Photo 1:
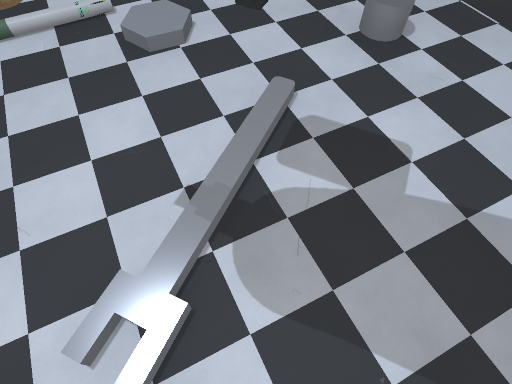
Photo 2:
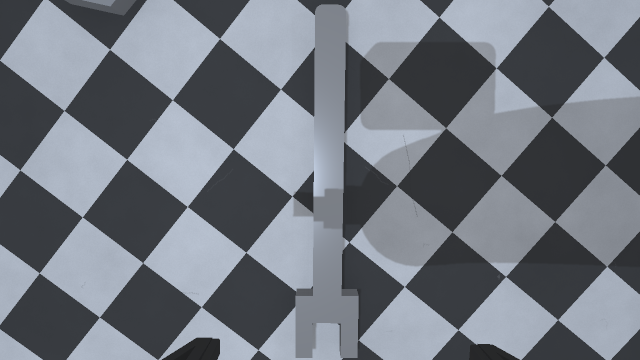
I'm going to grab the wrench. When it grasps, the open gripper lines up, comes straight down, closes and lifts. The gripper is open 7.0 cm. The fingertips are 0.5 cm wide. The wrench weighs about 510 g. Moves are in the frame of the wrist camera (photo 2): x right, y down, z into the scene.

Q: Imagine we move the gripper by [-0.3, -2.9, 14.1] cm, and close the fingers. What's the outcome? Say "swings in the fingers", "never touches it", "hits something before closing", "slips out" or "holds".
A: holds

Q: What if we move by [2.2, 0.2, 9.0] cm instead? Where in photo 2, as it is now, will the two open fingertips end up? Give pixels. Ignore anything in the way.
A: [309, 268] and [435, 271]

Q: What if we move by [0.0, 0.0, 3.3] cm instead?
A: [246, 302] and [429, 306]

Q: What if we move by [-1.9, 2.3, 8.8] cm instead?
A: [234, 307] and [362, 310]

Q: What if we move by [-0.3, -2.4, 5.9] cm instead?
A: [251, 229] and [403, 233]

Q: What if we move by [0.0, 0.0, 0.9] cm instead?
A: [229, 330] and [455, 335]
